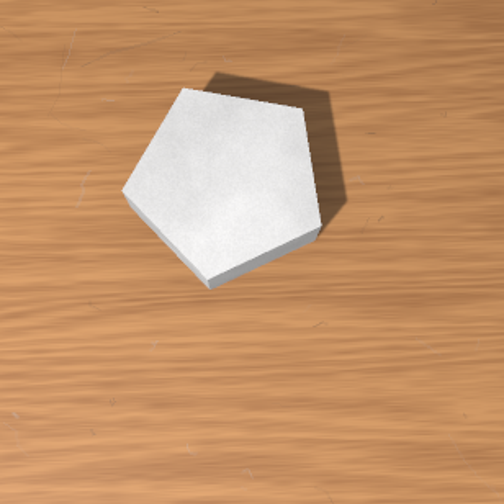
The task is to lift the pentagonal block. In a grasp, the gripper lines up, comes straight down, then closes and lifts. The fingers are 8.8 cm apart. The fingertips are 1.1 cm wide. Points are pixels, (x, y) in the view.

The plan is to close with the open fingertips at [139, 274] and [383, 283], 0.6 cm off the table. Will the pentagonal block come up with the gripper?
No.
